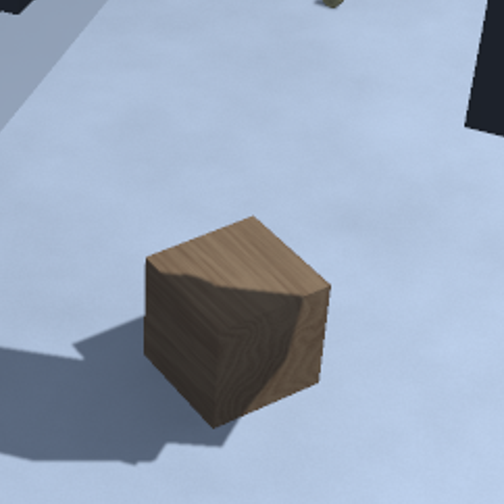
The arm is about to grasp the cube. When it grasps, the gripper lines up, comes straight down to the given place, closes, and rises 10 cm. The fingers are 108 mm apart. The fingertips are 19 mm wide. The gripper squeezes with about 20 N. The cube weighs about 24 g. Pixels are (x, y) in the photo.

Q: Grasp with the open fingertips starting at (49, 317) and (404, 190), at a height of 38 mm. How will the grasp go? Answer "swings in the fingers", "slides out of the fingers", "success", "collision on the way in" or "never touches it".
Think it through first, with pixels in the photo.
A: Way in: clear.
Between the pads: nothing. They close 3 mm short of it.
Answer: never touches it
